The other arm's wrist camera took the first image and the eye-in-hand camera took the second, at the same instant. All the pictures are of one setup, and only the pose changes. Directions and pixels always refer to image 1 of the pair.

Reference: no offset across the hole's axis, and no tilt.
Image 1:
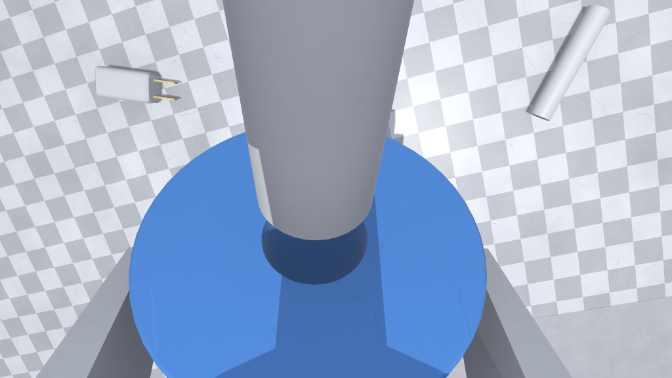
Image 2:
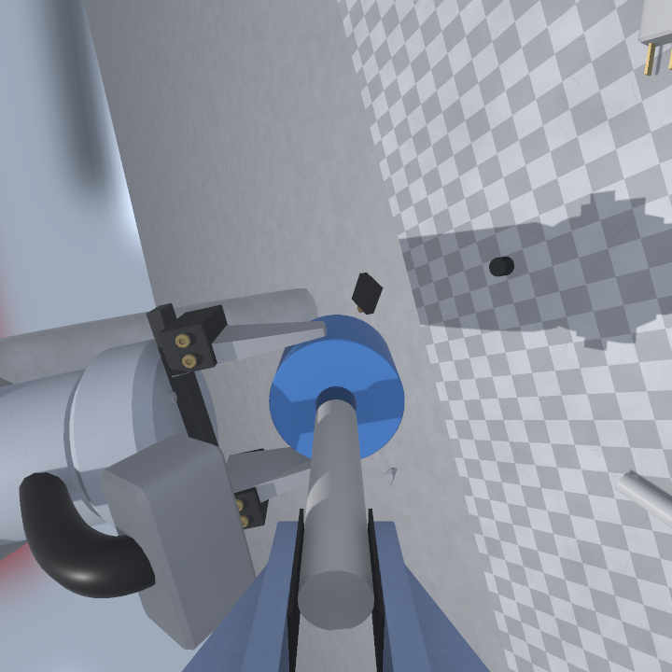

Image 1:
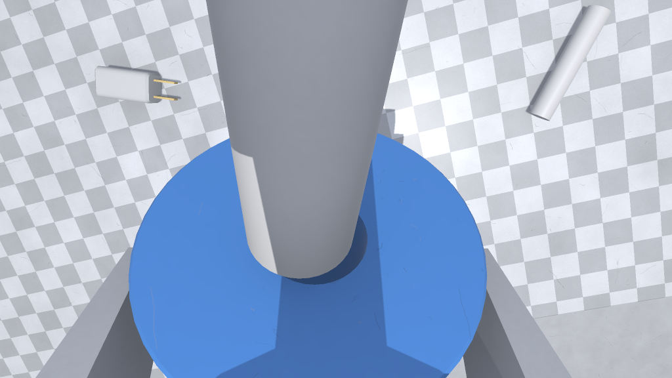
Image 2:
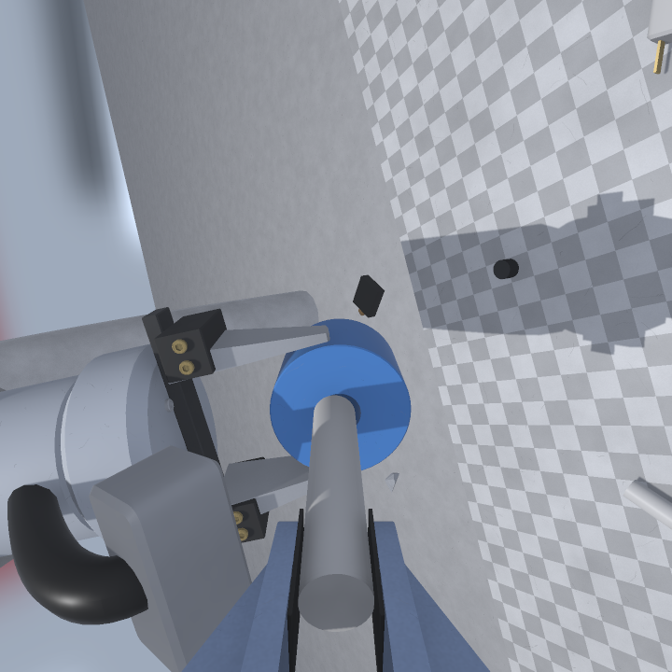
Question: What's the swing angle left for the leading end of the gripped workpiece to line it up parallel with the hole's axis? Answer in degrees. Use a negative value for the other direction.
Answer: -2
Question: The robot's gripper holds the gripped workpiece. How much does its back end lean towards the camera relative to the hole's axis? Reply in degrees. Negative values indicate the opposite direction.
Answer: 0
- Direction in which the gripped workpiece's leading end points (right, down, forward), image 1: [-0.09, 0.62, 0.78]

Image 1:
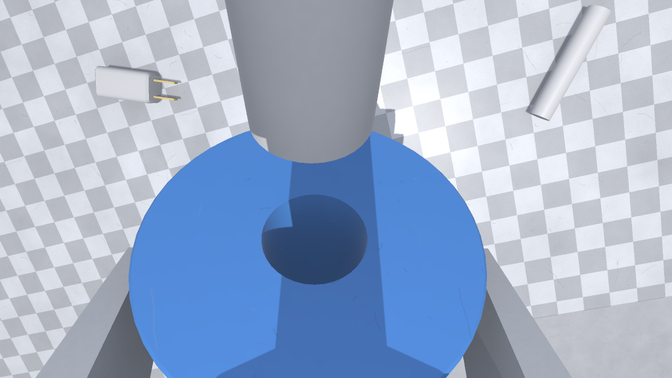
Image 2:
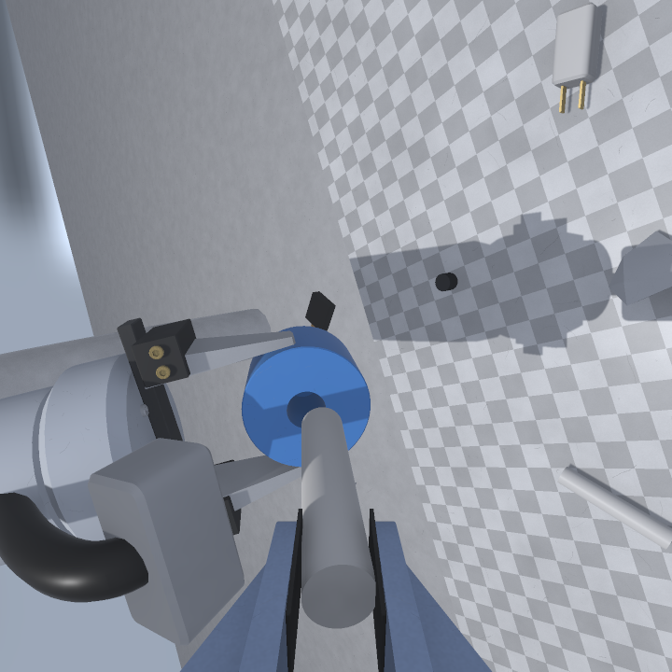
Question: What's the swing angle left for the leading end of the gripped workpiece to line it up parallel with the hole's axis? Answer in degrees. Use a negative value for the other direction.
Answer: +1
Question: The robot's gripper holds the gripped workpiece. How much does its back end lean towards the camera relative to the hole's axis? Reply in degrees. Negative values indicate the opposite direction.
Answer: +3
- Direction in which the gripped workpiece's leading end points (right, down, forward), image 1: [-0.04, 0.59, 0.81]
